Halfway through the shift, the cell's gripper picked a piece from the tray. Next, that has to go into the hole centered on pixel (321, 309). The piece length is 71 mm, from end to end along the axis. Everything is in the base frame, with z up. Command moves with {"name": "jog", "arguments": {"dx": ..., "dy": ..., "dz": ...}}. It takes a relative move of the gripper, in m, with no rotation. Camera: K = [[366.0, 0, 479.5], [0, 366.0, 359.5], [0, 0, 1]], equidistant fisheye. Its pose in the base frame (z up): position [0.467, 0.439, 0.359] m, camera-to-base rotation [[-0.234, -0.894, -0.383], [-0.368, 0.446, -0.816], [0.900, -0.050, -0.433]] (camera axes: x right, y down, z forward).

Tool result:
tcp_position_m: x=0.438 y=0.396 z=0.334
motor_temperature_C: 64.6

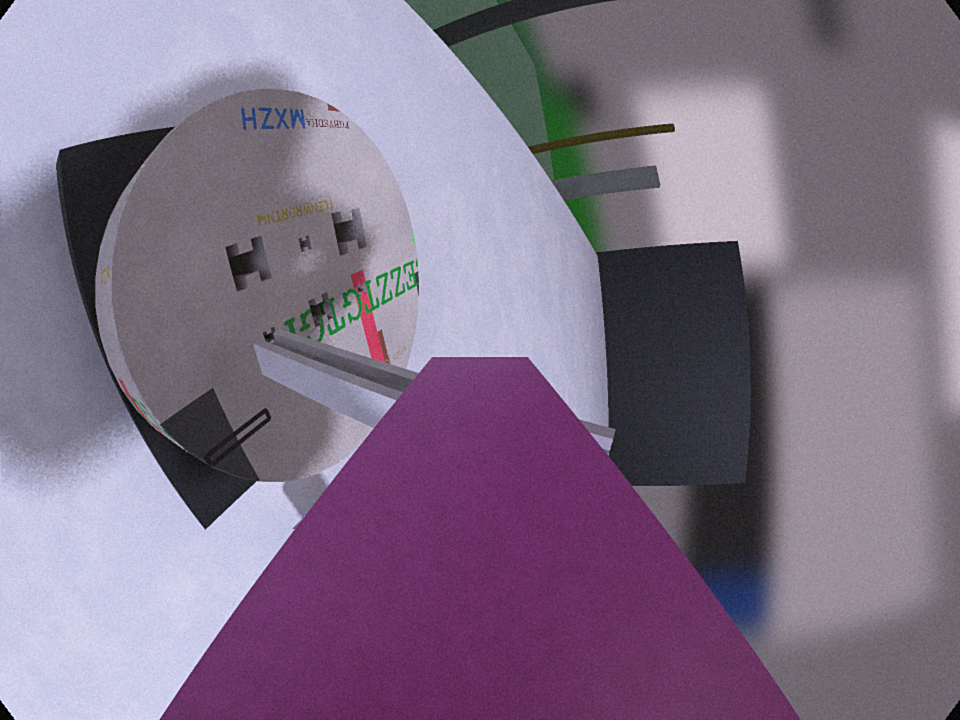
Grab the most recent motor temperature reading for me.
64.6 C
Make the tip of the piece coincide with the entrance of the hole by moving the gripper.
{"name": "jog", "arguments": {"dx": 0.001, "dy": -0.029, "dz": -0.012}}
